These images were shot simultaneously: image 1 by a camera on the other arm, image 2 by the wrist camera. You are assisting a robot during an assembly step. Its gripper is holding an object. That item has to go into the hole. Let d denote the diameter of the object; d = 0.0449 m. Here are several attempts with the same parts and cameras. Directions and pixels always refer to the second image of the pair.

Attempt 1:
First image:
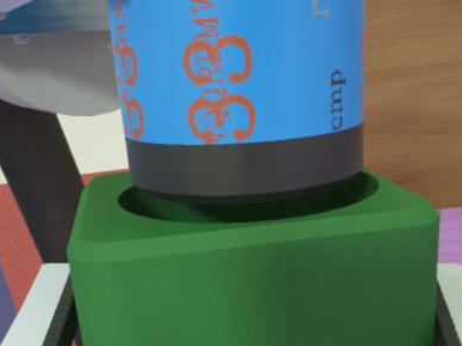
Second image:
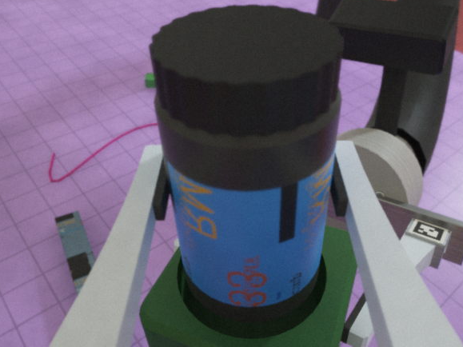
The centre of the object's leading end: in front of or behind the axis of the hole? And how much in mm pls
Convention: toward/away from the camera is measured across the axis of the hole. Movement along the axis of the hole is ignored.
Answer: 0.0 mm

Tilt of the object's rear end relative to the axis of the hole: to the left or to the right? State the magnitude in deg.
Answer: 0°

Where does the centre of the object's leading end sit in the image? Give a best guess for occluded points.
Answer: (251, 264)

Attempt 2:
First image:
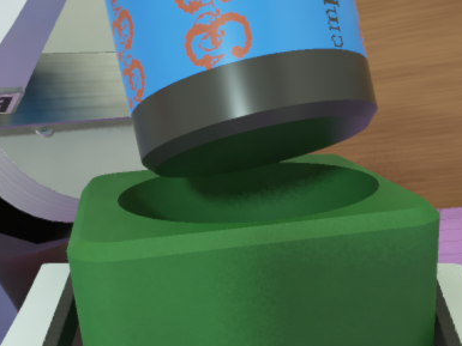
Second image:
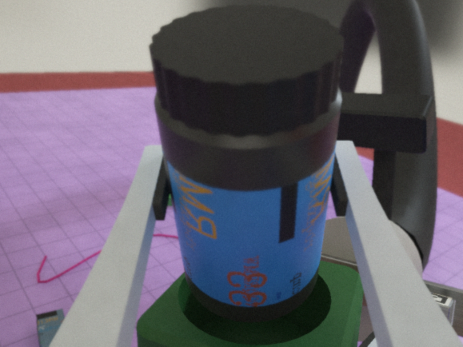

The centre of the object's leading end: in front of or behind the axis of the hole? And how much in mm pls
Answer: Behind, 3.9 mm

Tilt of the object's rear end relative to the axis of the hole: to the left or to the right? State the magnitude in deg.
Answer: Left, 2°

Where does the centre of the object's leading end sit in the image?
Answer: (251, 264)

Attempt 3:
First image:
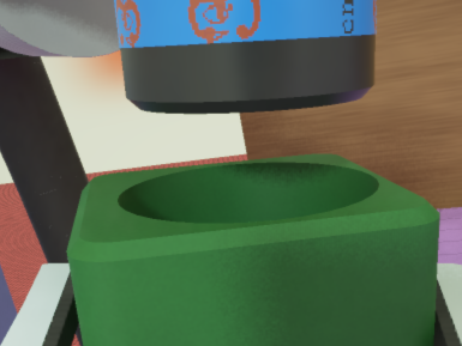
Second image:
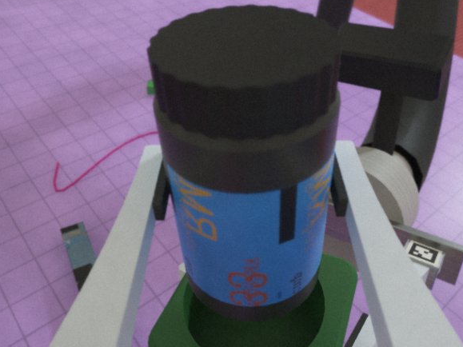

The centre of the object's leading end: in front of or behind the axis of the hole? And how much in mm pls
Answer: Behind, 2.6 mm

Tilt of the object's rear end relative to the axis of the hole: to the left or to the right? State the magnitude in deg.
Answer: Left, 1°

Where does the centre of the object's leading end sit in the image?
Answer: (252, 263)
